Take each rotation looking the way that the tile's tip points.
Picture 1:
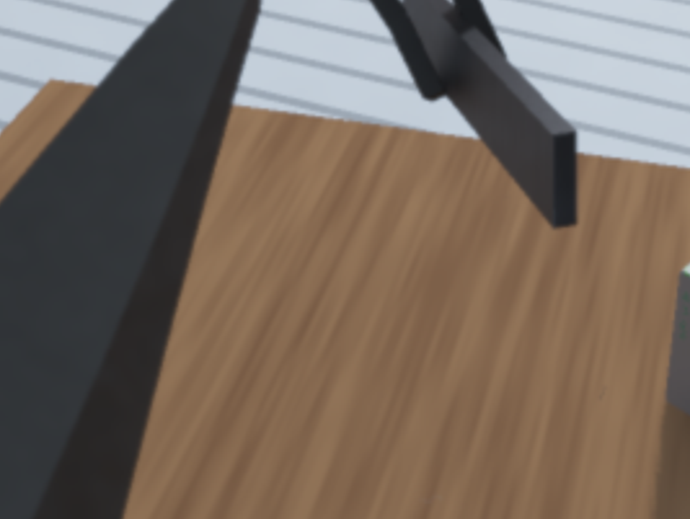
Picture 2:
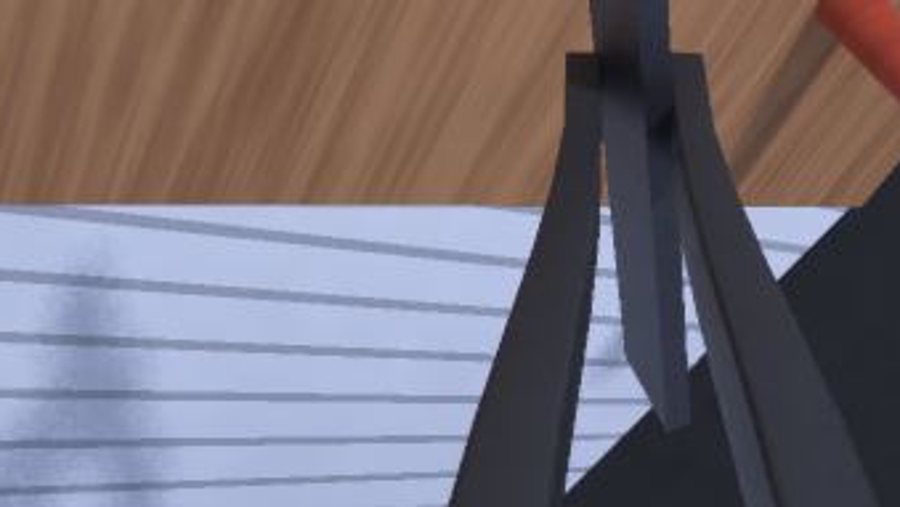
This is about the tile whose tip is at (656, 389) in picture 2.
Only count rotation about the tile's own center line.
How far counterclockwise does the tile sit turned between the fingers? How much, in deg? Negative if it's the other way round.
23
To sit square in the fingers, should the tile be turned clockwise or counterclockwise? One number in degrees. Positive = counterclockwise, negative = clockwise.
-23
